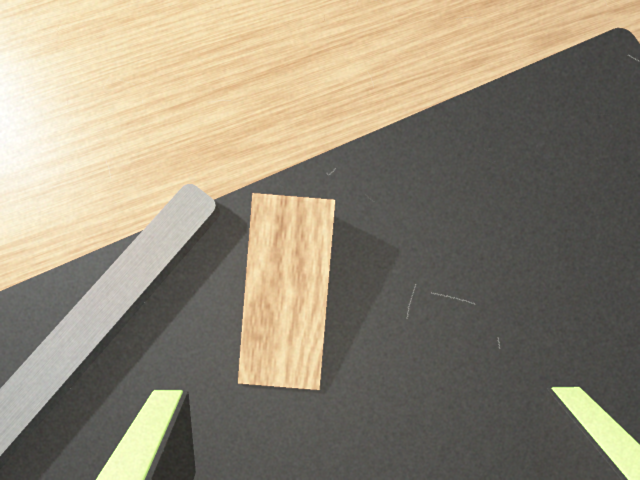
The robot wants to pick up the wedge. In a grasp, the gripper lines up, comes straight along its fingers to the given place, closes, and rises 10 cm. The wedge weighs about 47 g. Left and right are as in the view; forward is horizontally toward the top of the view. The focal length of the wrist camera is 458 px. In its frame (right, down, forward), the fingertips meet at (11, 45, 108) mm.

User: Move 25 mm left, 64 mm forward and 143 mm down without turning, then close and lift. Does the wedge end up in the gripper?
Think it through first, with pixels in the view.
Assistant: Open fingertips: (218, 266) and (362, 266)
Their height above the table: 12 mm
Way in: clear.
The fingers overlap it by 12 mm from their tips.
Width at the pads: 47 mm
Once gripped, the pads press on it head-on.
Weight: about 47 g
Center of mass: (289, 269)
The pads can hold that.
Answer: Yes

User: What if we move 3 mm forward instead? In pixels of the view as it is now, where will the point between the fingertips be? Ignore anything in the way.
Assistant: (366, 417)

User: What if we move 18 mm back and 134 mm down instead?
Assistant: (336, 420)

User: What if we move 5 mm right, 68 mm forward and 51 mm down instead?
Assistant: (358, 215)

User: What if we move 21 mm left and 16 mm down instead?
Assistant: (280, 420)

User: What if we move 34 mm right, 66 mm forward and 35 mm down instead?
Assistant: (448, 208)
